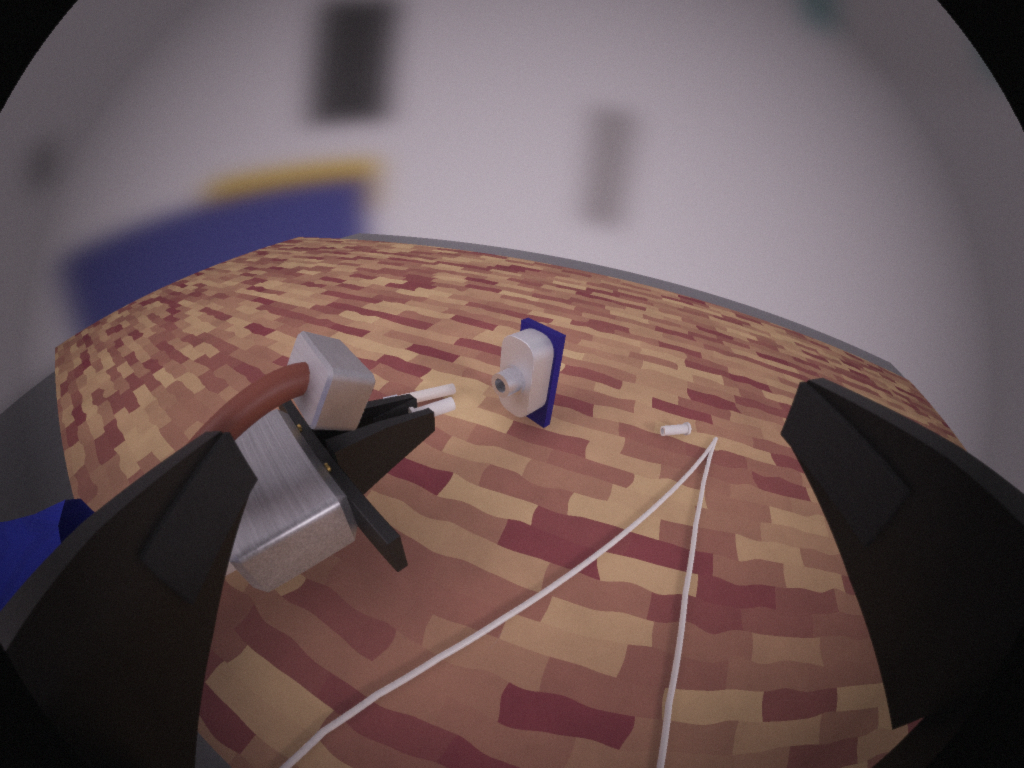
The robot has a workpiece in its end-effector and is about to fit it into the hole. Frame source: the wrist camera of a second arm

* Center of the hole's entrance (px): (500,385)
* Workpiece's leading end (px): (452,403)
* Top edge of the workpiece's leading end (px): (450,397)
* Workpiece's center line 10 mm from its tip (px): (436,408)
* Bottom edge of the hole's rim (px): (503,392)
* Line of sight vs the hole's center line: 54 degrees
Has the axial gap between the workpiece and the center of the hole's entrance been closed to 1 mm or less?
No
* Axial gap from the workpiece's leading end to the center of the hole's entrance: 38.3 mm
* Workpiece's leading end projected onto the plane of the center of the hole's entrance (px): (500,381)
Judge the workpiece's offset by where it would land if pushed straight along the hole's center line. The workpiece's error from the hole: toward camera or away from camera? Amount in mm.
Toward camera, 2.1 mm.
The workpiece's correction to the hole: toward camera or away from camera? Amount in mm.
Away from camera, 2.1 mm.
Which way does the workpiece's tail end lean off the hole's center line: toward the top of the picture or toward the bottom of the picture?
Up
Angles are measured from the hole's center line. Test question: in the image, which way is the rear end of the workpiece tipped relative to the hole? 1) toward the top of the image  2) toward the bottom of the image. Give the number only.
1
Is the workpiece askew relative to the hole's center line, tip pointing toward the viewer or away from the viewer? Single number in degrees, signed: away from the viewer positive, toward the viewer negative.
-9
